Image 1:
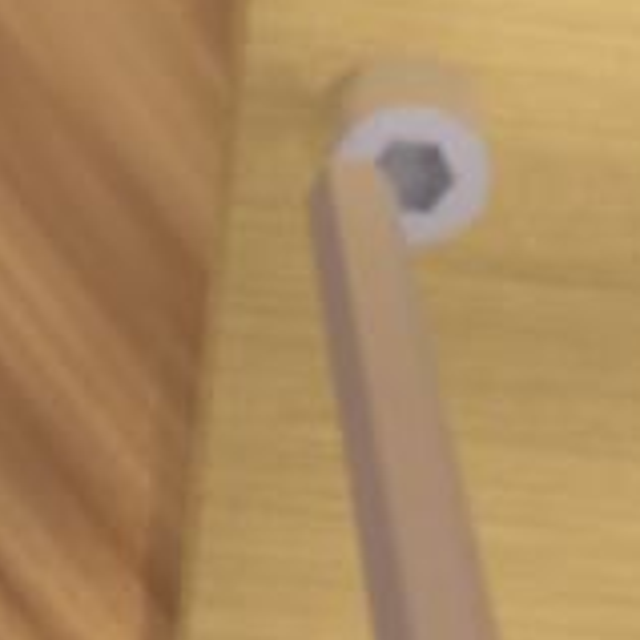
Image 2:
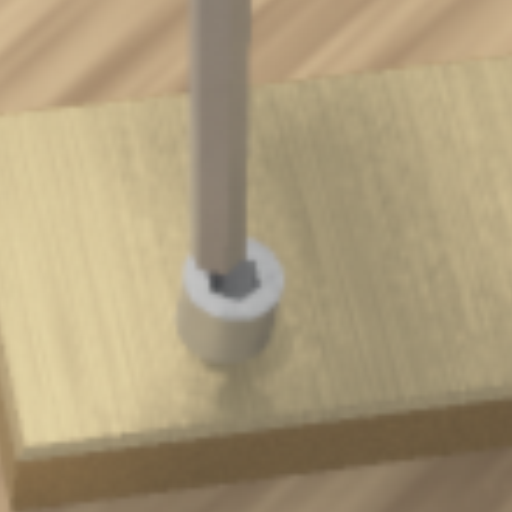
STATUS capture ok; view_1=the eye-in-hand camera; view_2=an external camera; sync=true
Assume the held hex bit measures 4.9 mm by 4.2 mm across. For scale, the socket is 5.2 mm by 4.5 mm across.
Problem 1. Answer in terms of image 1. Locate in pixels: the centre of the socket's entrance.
(410, 176)
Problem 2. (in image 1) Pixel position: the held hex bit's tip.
(350, 194)
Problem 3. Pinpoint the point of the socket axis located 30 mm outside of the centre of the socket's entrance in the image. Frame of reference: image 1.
(403, 482)
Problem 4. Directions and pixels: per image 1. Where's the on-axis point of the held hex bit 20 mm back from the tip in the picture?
(384, 371)
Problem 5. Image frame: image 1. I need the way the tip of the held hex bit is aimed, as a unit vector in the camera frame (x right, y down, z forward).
[-0.09, -0.37, 0.92]
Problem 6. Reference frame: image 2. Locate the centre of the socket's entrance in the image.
(233, 277)
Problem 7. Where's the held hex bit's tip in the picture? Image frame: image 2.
(217, 255)
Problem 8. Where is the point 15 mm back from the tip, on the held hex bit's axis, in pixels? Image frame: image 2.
(218, 132)
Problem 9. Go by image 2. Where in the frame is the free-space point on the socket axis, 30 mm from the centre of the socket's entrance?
(278, 55)
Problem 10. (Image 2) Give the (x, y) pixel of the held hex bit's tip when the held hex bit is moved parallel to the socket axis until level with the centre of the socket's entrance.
(205, 314)
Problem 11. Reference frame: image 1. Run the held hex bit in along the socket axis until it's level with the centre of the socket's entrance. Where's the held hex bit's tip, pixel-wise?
(355, 119)
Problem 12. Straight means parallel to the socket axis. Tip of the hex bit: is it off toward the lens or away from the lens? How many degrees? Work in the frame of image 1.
Away from the lens, 5°
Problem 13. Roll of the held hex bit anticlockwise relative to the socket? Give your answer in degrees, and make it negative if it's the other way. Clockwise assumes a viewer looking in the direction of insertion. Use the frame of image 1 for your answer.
6
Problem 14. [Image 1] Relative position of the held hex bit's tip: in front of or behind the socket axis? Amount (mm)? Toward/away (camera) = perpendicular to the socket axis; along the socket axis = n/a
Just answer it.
in front, 3.4 mm
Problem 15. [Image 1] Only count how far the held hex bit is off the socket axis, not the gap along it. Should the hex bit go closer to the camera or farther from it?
Farther
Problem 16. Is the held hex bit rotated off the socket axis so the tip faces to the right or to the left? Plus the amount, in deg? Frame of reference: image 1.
left, 6°
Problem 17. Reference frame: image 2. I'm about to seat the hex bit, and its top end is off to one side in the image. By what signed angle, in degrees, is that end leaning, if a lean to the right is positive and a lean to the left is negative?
-7°
